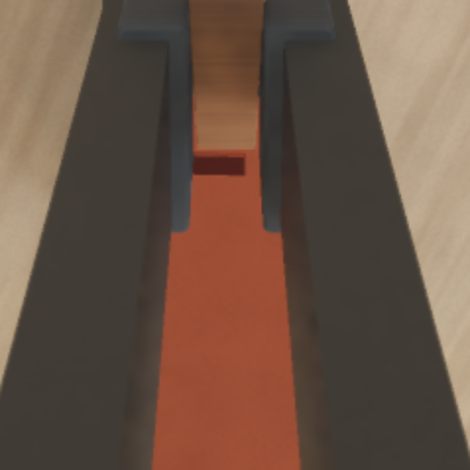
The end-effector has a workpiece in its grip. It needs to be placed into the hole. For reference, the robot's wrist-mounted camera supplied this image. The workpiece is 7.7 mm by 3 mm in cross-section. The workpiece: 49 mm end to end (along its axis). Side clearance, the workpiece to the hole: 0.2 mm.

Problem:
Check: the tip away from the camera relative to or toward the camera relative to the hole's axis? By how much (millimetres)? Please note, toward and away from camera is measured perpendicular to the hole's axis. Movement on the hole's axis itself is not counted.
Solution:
away, 0.7 mm

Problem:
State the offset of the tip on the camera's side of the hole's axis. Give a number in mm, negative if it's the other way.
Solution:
-0.7

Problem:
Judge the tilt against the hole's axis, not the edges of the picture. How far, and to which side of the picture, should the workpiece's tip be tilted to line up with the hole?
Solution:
5° to the left

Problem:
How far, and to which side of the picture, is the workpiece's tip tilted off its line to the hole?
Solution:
5° to the right

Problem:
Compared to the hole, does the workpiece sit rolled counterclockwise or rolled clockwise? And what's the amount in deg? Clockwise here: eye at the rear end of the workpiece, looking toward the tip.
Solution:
0°

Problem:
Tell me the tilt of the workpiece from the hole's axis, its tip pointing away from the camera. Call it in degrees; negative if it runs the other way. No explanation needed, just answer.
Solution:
1

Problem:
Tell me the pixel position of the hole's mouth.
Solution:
(217, 163)

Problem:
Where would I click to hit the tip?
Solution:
(226, 138)

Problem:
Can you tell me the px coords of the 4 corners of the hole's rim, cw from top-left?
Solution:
(188, 151), (246, 152), (246, 176), (188, 174)

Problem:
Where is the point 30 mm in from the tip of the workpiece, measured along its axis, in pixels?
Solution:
(226, 41)

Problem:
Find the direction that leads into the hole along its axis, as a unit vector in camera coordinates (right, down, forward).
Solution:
[-0.09, 0.49, 0.87]

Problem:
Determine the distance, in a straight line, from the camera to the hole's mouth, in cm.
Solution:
16.4 cm

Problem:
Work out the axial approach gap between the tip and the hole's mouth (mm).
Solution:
8.1 mm

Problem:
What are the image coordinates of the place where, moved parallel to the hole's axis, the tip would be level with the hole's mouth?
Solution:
(221, 159)

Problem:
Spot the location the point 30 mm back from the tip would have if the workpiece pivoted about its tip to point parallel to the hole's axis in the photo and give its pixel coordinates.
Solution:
(249, 40)
